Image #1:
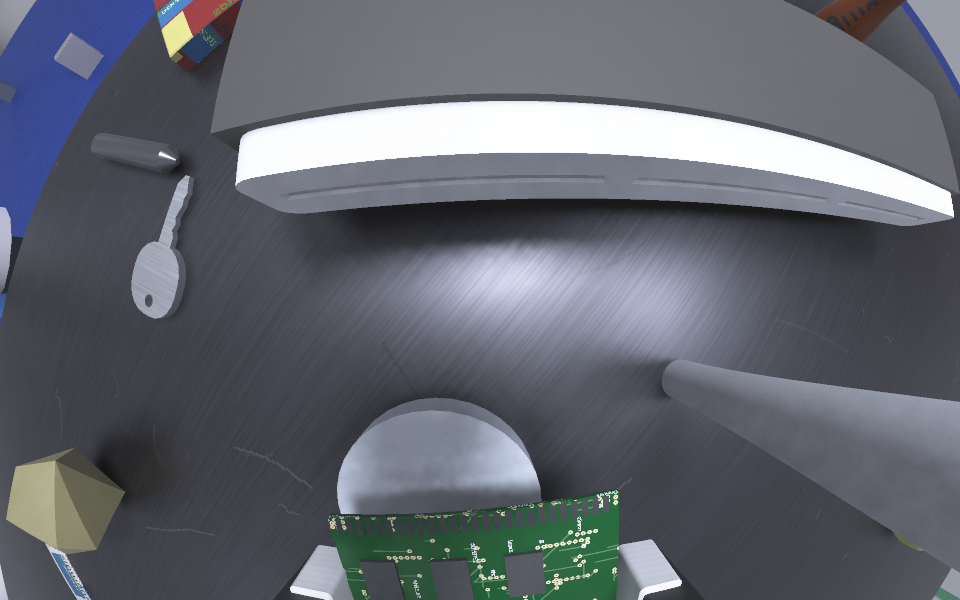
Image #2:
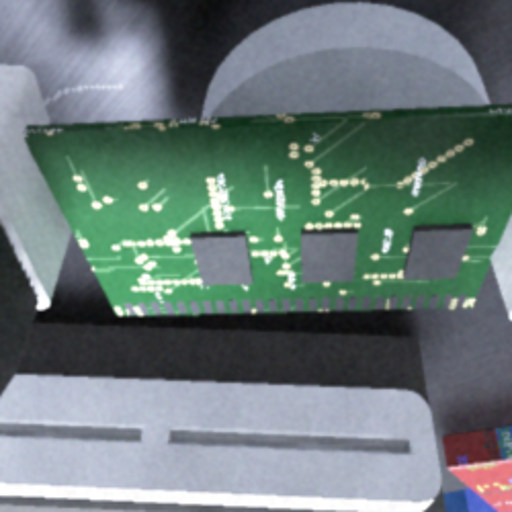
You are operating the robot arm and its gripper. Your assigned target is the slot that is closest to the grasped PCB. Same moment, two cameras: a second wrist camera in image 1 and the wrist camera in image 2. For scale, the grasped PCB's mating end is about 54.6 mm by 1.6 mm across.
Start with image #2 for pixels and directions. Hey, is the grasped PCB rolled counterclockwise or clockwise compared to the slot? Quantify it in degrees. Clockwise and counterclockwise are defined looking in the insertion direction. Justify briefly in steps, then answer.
Across its leading end, its midline runs from x=123, y=311 to x=465, y=303
Matched to the slot, that would run from x=124, y=307 to x=466, y=307
So it's rolled about 2° counterclockwise
Answer: 2 degrees counterclockwise

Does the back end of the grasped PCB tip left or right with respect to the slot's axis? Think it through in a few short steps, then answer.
Leading end at x=291, y=307
30 mm back along its center line: x=283, y=176
If it were straight, that would be at x=301, y=172
The difference has a component of 17.2 px left
At about 8.7 px/mm, that's 17.2 / 8.7 = 2.0 mm
Its back end leans asin(2.0 / 30) = 4° that way, so its leading end points right
Answer: Left

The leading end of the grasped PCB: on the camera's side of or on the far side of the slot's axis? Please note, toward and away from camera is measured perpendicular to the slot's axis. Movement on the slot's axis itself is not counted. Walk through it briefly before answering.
Image #2: leading end at x=291, y=307, slot at x=288, y=440
Image #1: leading end at x=470, y=511, slot at x=442, y=181
Let g be the gap along the axis, d the offset away from image #2's camera, and s the offset to the right in image #2
s ≈ -1.8 mm
In image #2 it looks 18.8 mm out along the axis: 0.32 g + 0.95 d + 0.02 s = 18.8
In image #1 it looks 55.0 mm out along the axis: 0.95 g + 0.31 d - 0.01 s = 55.0
Solving: g = 57.8 mm, d = 0.4 mm
Answer: Far side

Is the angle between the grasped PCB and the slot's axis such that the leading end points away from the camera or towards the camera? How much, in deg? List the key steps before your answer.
Leading end at x=291, y=307
30 mm back along its center line: x=283, y=176
If it were straight, that would be at x=301, y=172
The difference has a component of 4.5 px towards the camera
At about 6.24 px/mm, that's 4.5 / 6.24 = 0.7 mm
Its back end leans asin(0.7 / 30) = 1° that way, so its leading end points away from the camera
Answer: 1 degree away
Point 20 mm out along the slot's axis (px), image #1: x=446, y=303
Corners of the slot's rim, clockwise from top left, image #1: x=282, y=194, x=608, y=176, x=602, y=181, x=289, y=199
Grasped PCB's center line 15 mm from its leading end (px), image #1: x=479, y=573
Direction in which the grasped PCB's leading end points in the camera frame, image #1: [-0.12, -0.99, 0.02]
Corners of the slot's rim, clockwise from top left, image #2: x=169, y=428, x=409, y=439, x=411, y=452, x=167, y=441
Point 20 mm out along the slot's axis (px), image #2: x=292, y=407
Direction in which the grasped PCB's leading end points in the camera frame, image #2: [0.07, 0.65, 0.75]
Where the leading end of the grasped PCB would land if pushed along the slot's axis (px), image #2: x=281, y=436
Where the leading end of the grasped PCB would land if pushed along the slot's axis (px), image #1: x=452, y=182
